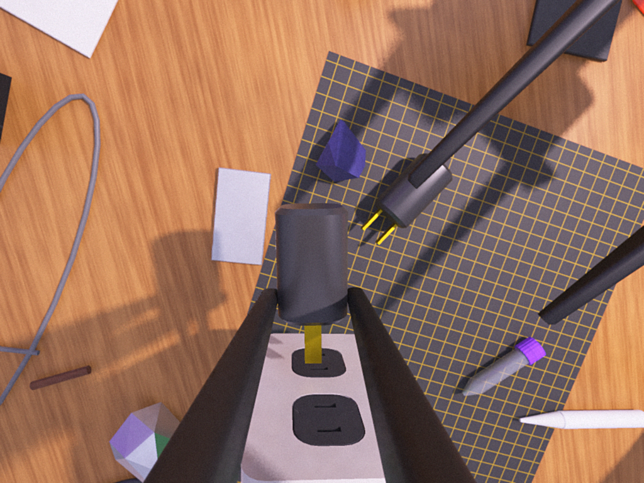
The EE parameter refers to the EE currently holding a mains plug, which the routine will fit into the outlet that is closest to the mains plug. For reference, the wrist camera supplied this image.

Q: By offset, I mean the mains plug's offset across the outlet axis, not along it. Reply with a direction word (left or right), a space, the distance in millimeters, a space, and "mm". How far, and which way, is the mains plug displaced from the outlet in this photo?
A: left 1.9 mm

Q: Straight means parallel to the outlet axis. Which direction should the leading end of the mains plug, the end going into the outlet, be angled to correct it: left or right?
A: left

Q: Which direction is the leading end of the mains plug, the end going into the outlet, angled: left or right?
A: right

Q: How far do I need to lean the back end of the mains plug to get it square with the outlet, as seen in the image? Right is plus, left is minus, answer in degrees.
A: 3°

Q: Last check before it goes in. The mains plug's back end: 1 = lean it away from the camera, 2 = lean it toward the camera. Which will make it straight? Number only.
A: 1

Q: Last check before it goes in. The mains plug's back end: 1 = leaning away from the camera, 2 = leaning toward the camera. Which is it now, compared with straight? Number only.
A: 2

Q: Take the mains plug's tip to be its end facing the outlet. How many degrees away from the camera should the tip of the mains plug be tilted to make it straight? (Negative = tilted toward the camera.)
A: -3°

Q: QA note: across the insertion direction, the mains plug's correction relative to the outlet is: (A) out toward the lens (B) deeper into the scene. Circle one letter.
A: B
